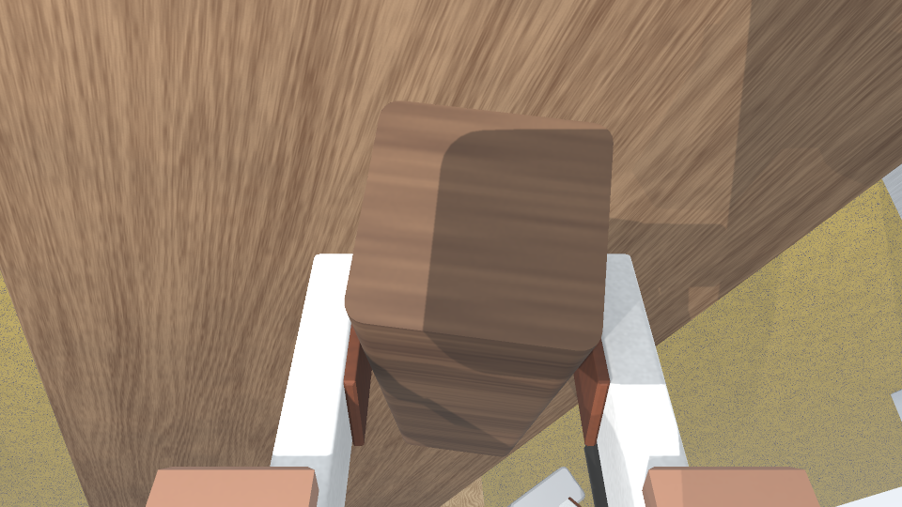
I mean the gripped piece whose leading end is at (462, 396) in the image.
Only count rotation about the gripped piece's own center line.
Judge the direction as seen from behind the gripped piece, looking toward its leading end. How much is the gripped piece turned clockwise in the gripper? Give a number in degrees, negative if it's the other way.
7
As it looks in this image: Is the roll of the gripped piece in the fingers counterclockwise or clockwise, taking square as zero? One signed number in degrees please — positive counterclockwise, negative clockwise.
-7
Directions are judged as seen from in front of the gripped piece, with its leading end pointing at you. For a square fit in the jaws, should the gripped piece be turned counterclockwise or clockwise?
clockwise
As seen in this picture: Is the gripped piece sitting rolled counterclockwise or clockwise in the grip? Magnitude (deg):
7° clockwise
